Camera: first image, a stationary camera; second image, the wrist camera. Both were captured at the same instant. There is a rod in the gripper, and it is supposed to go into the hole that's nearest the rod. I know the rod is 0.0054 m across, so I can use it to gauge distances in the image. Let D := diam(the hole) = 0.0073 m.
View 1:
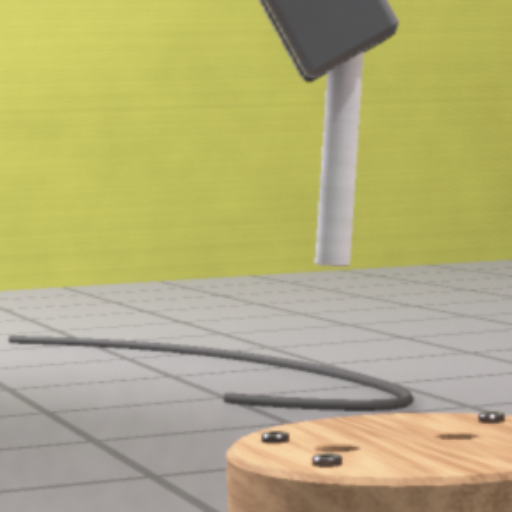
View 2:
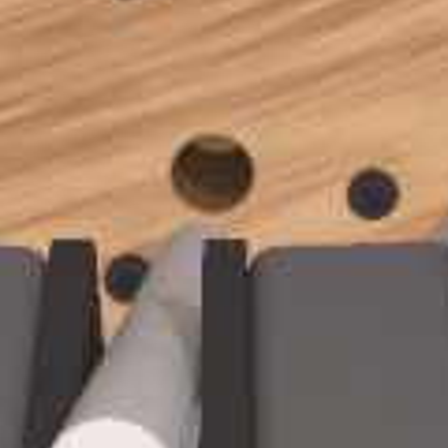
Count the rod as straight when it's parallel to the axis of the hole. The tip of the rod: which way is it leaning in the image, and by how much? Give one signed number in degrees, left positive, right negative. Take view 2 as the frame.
-2.1°
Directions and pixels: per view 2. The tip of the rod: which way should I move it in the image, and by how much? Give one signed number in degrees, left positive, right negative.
2.1°
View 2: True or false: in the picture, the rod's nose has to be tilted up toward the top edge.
True
